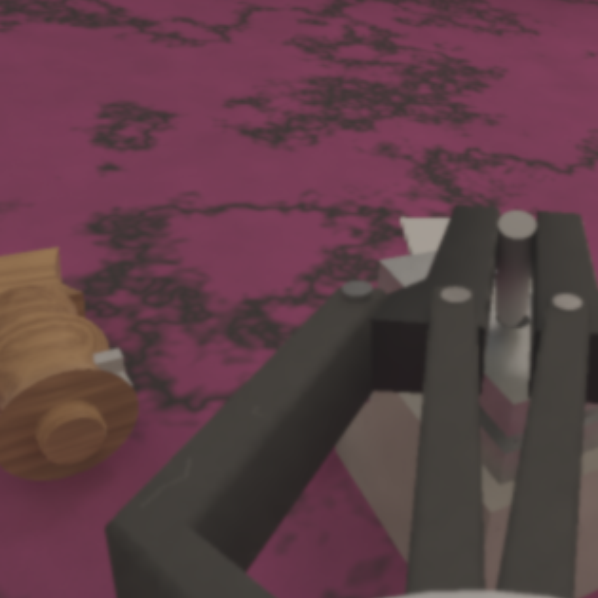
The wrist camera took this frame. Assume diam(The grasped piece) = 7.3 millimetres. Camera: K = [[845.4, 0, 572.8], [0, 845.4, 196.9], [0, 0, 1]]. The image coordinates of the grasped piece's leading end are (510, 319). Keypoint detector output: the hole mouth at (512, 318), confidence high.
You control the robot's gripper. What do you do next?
Swing the grasped piece's top 3 degrees to the right and 21 degrees further from the camera, pivoting on its tip. Shift the grasped piece 1.9 mm further from the camera. Then guide it straight in.

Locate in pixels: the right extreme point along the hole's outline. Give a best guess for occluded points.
(530, 321)

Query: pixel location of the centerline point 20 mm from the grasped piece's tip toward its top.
(514, 259)

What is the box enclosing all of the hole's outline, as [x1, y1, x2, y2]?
[495, 309, 530, 328]

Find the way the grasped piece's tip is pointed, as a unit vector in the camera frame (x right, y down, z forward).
[-0.10, 0.70, 0.70]

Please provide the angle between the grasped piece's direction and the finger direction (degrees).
69

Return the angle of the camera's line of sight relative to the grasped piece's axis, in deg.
37

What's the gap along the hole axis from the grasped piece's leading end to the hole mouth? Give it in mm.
0.8 mm

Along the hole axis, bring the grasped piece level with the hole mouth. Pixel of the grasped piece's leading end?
(509, 322)

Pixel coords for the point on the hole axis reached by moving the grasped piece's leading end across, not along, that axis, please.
(513, 315)

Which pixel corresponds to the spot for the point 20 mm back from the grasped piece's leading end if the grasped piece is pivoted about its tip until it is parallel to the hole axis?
(523, 238)
